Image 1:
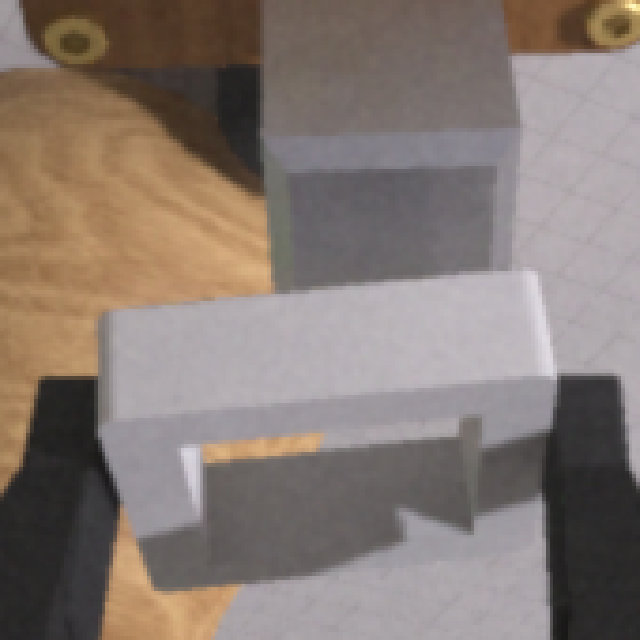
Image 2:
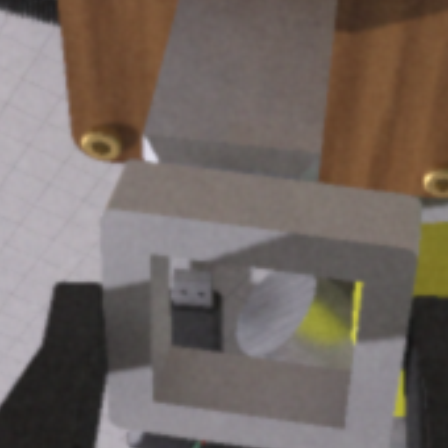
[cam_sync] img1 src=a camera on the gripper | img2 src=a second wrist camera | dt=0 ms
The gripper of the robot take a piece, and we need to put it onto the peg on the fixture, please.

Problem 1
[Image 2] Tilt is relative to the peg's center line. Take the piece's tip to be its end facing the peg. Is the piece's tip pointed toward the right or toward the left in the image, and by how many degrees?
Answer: Toward the right, 4°
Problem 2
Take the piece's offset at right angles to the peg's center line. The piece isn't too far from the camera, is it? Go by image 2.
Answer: No, it isn't.
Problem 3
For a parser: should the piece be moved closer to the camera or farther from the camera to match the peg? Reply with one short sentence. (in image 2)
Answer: It should be moved farther from the camera.
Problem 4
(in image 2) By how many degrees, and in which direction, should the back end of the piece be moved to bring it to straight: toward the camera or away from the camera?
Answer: 10°, away from the camera
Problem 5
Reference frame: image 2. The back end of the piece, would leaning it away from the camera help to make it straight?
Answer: Yes
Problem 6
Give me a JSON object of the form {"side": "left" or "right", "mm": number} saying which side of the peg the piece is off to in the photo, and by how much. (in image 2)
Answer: {"side": "right", "mm": 5.5}
